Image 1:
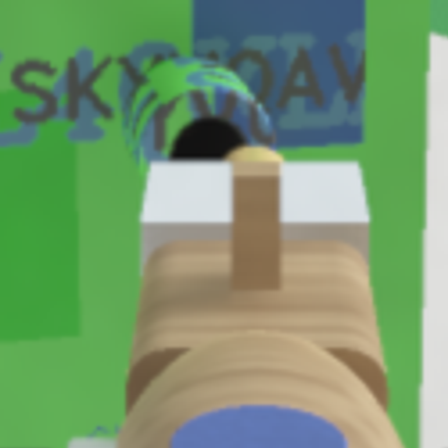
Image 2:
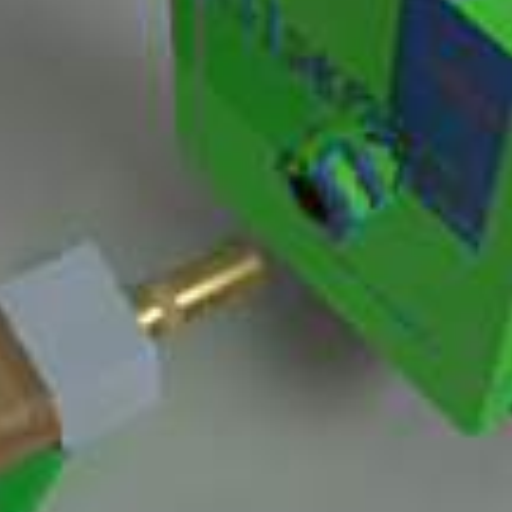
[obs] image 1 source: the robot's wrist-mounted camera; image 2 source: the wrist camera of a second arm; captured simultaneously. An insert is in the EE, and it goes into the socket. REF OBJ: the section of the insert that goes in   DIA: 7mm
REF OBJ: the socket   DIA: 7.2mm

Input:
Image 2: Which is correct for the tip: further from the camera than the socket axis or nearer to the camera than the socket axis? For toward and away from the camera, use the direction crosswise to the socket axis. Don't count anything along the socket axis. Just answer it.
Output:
Nearer

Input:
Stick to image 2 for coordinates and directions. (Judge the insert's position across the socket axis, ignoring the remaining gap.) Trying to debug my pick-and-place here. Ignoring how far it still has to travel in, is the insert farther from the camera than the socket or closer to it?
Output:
Closer

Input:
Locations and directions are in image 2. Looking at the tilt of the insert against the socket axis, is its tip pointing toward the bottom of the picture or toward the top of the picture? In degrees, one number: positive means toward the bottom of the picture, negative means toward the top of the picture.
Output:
11.0

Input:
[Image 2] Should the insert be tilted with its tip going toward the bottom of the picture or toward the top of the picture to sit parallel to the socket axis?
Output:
Up

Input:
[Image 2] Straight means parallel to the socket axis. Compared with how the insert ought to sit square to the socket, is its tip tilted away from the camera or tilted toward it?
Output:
Toward it

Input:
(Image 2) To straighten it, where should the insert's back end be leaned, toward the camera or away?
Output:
It should be leaned toward the camera.
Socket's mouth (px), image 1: x=209, y=154
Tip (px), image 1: x=253, y=182
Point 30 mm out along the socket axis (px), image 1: x=278, y=266
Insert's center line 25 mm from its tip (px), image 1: x=254, y=284
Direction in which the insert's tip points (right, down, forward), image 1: [0.00, -0.21, 0.98]
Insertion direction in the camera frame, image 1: [-0.21, -0.21, 0.96]
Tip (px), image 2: x=251, y=258
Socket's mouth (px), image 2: x=308, y=199
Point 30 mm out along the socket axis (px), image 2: x=128, y=340
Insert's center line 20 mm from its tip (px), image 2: x=111, y=329
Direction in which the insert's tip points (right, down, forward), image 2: [0.88, -0.46, 0.12]
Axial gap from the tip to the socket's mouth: 11.4 mm
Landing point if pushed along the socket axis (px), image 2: x=319, y=205
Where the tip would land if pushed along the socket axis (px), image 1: x=229, y=145
